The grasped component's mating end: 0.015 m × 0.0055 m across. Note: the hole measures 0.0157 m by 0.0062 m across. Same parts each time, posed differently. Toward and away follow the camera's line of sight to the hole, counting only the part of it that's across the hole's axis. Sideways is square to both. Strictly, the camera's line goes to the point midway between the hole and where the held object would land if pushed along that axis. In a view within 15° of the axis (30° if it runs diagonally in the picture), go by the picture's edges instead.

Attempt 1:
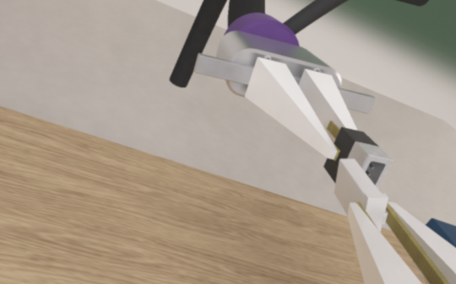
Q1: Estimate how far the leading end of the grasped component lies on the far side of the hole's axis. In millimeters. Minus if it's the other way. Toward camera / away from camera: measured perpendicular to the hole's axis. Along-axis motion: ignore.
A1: -10
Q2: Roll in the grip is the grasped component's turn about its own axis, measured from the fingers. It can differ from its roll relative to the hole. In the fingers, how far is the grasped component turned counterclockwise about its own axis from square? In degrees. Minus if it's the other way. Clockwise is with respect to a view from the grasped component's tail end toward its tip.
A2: 0.0
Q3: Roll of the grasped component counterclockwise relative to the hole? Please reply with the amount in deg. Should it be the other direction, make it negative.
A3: 15.6
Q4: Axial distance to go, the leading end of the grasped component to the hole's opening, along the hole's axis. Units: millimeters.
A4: 2 mm

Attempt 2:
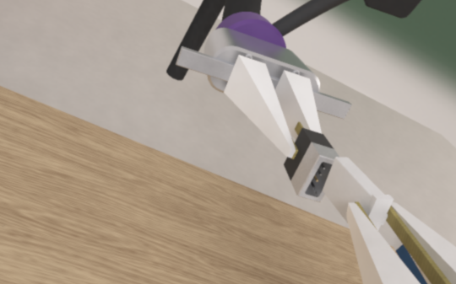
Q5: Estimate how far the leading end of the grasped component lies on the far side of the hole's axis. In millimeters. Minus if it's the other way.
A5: -6
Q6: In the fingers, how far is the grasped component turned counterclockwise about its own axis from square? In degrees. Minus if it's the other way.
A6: -10.8
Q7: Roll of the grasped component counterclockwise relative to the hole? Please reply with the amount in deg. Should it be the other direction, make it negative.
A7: 9.4
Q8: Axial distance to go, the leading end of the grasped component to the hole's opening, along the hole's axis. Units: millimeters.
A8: 8 mm

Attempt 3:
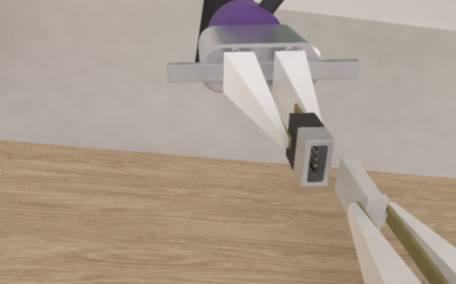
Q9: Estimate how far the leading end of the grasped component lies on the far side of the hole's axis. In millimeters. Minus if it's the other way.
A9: 8
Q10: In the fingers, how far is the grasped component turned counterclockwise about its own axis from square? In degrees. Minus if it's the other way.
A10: 0.0
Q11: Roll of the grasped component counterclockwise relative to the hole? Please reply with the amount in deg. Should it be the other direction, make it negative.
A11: 0.0
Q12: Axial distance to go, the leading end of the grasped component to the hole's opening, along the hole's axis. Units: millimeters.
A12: 3 mm

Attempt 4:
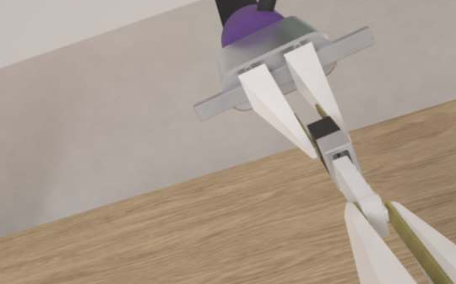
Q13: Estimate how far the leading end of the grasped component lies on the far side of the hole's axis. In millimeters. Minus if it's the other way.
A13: -4
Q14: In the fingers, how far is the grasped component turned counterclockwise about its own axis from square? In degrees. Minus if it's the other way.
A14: 22.4
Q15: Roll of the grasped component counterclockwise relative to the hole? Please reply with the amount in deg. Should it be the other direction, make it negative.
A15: -2.7
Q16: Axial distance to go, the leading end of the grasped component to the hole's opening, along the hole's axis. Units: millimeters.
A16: 6 mm

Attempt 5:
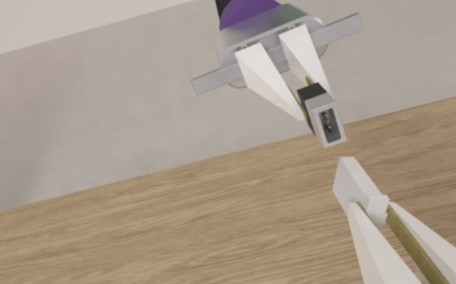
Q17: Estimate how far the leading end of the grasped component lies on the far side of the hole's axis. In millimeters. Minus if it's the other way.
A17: 3
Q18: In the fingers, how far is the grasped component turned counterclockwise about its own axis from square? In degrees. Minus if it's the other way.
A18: -1.4
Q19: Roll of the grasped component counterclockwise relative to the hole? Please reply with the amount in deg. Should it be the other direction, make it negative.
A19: -23.3
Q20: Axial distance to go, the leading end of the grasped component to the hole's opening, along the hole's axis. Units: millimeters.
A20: 26 mm

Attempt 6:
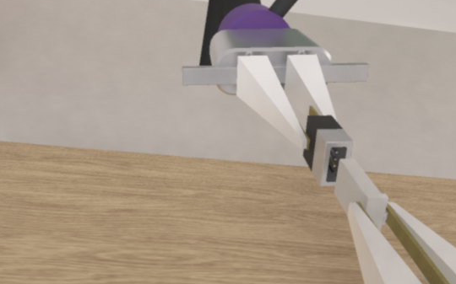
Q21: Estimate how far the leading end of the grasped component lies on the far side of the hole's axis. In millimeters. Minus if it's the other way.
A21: 0
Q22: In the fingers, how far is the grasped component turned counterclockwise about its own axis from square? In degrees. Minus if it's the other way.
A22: 0.0
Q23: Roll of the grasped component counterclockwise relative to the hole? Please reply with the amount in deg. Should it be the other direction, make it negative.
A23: 0.0
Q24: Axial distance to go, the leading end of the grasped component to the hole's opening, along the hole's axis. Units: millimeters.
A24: 8 mm

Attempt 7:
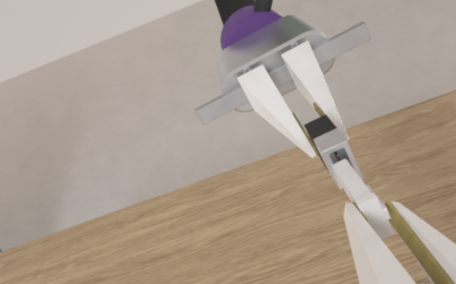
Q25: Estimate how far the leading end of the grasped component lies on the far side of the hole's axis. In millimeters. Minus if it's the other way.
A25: -2
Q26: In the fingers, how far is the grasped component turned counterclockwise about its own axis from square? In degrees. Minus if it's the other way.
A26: 30.1
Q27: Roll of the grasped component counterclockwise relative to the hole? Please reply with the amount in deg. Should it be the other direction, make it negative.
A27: 1.6
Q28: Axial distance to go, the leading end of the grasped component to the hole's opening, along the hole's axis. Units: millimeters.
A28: 8 mm
